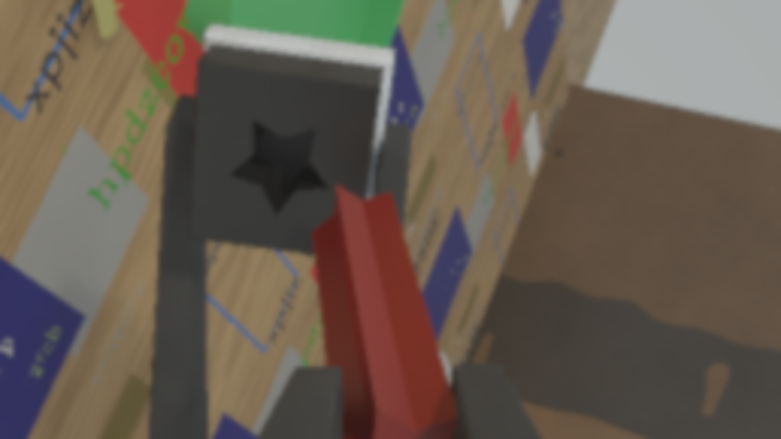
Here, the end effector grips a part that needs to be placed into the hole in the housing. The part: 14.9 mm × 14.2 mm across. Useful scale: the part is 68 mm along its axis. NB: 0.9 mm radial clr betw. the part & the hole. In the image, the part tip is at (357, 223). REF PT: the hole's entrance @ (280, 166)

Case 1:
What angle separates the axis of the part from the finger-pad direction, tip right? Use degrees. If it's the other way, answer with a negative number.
-6

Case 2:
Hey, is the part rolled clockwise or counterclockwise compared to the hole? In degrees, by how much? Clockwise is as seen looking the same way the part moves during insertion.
2° clockwise

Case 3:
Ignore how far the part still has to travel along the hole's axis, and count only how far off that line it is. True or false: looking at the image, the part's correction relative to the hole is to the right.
False

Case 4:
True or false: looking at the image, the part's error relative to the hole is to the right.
True

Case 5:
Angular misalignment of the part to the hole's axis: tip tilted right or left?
left
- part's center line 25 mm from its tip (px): (371, 289)
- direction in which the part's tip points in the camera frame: [-0.08, -0.50, 0.86]
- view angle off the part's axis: 23°
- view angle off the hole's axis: 19°
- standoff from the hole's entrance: 13.4 mm
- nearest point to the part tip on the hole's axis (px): (271, 191)
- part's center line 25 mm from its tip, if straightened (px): (348, 285)
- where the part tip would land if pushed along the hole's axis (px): (361, 196)
